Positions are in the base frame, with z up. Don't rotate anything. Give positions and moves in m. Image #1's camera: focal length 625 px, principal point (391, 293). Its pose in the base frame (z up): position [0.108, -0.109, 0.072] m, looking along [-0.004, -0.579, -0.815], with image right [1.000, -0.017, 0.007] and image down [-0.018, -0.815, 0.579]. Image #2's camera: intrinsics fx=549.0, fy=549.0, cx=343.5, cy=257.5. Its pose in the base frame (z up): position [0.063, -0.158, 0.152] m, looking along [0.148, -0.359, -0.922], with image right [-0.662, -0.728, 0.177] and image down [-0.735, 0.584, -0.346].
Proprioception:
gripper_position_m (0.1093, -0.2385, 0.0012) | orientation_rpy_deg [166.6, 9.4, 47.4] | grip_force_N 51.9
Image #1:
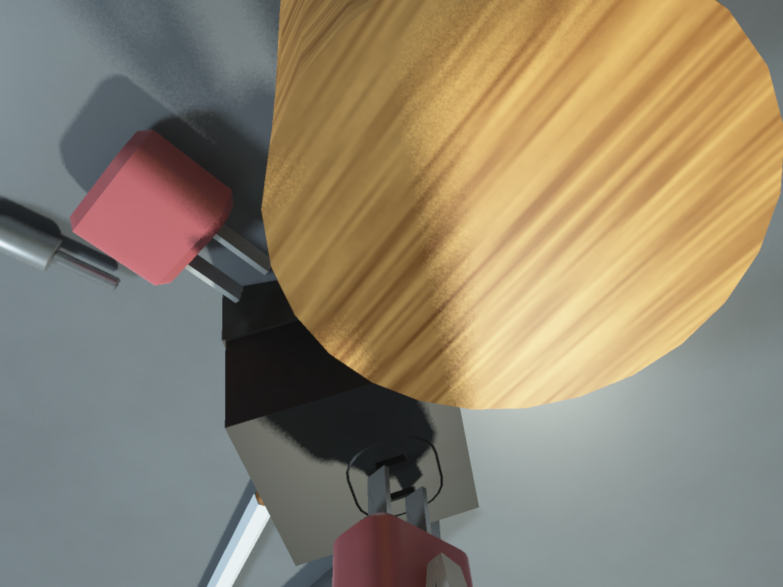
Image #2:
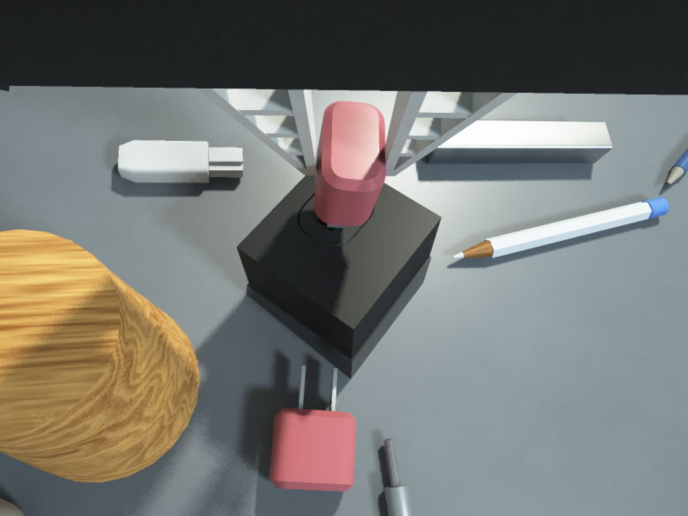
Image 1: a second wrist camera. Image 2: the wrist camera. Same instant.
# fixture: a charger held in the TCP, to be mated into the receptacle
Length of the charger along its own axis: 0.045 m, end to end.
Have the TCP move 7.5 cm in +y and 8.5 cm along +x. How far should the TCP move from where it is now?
(0.0850, 0.0750, 0.0000)
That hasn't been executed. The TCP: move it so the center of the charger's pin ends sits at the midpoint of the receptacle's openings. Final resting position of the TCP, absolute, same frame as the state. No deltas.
(0.1091, -0.2388, 0.0001)
